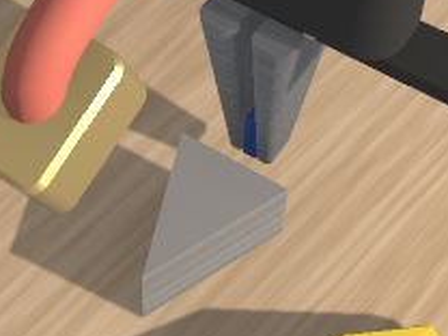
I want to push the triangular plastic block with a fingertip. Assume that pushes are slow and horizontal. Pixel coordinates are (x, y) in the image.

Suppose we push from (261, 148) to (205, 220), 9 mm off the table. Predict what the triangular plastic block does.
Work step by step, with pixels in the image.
In the image, it goes mostly down.
The center of mass is at (203, 219). Projected to the push's height, it's at (203, 224).
The push's line passes through the center of mass.
Pushing down, through the center of mass, slides it with almost no turn.
Answer: It slides along with almost no turn.
